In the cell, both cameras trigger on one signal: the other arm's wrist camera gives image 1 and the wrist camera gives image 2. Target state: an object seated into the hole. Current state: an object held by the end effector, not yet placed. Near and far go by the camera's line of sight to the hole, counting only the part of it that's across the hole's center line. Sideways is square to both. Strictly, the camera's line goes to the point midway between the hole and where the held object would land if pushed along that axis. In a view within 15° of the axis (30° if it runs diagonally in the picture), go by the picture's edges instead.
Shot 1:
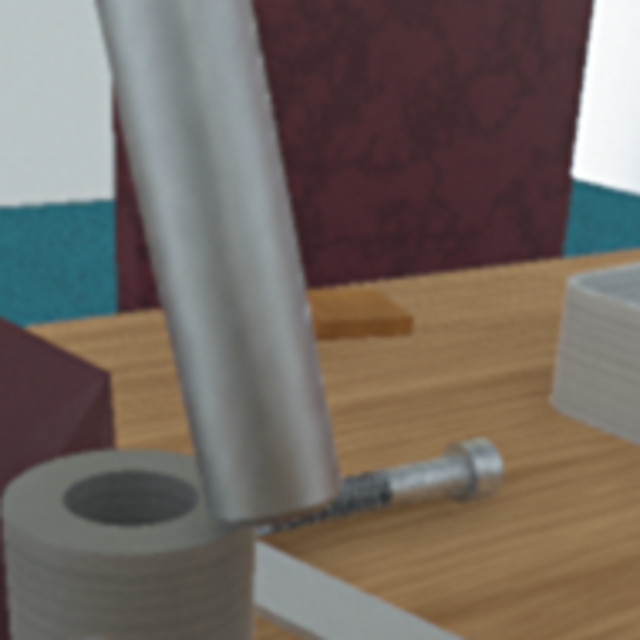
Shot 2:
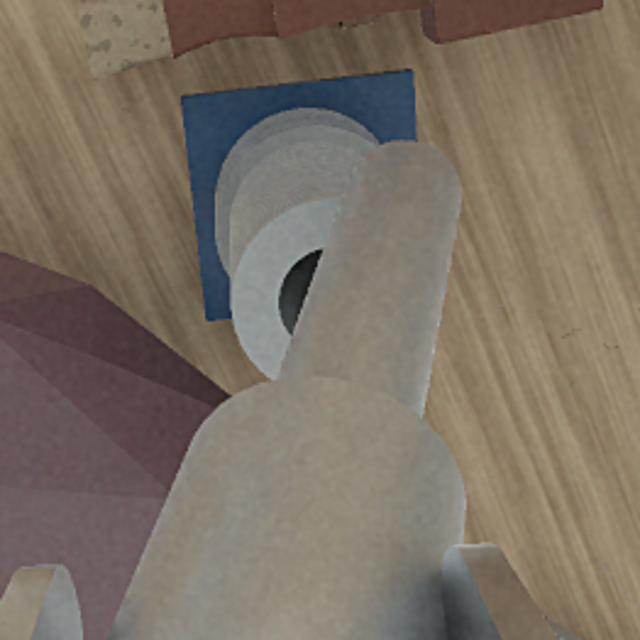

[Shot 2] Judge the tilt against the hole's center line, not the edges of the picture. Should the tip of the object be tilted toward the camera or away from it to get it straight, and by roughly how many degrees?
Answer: Away from the camera, 5.3°

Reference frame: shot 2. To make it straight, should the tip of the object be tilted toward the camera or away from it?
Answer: The tip should be tilted 5.3° away from the camera.

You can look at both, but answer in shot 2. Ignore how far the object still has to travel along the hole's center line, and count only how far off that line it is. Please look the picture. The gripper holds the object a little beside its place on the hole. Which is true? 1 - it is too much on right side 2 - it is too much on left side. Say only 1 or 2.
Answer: 1

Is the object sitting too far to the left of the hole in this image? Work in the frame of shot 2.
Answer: No

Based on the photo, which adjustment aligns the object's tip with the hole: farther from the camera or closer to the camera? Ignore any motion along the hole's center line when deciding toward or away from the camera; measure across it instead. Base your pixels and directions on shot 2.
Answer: farther

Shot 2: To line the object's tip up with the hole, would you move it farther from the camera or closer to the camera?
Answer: farther

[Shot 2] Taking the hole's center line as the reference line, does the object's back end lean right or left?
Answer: left

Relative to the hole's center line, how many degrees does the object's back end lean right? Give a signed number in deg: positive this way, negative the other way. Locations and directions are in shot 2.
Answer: -16.5
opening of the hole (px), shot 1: (131, 497)
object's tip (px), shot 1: (277, 510)
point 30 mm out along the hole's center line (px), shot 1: (124, 160)
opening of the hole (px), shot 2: (333, 301)
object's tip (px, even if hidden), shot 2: (404, 191)
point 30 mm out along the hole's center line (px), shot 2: (360, 396)
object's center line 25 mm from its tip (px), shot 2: (375, 301)
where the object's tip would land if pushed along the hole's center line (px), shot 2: (402, 188)
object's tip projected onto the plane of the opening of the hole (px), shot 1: (277, 526)

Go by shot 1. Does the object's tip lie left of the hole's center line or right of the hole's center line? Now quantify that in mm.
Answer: 13.0 mm right
